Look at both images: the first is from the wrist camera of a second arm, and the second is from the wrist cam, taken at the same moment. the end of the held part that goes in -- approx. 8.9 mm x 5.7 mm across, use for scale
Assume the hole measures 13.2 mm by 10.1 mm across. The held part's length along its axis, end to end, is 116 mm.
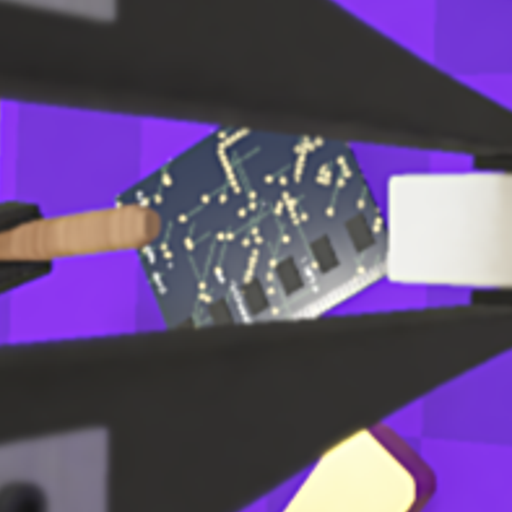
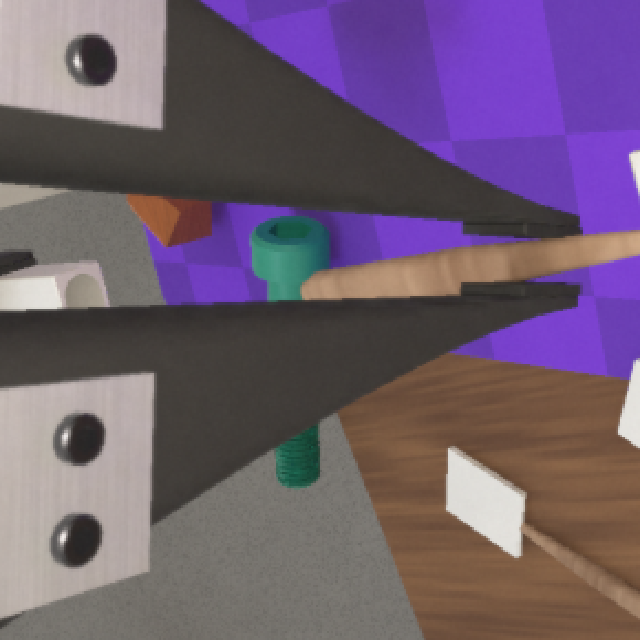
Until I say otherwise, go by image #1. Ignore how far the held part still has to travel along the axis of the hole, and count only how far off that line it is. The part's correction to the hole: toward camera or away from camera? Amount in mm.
Away from camera, 3.2 mm.

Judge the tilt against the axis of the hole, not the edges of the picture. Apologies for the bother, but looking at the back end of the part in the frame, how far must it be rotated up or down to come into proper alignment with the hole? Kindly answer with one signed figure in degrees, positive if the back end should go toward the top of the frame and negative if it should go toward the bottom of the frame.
+5°
